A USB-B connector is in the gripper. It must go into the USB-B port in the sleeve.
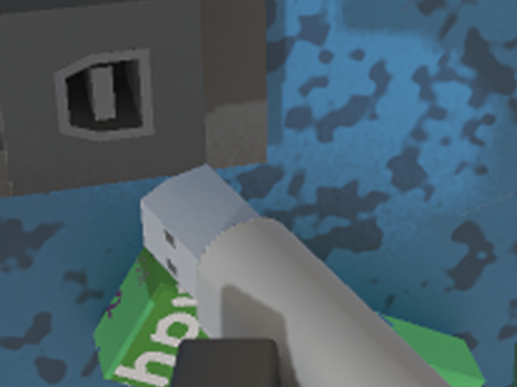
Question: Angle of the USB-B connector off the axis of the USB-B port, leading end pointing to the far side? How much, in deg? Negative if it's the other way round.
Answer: -7

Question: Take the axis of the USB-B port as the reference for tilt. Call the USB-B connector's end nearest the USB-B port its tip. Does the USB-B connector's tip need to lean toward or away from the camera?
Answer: It needs to lean away from the camera.

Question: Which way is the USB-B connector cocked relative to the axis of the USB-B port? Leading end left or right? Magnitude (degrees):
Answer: Left, 18°

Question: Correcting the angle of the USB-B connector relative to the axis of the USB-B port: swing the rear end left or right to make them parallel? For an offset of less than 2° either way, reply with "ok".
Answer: Left
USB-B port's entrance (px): (104, 97)
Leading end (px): (174, 208)
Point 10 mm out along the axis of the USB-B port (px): (118, 145)
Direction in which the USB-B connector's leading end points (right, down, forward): [-0.60, -0.51, 0.61]

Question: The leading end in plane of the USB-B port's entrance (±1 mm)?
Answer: No
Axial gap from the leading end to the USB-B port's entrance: 24 mm
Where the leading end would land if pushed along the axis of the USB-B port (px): (134, 86)
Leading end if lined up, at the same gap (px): (140, 221)
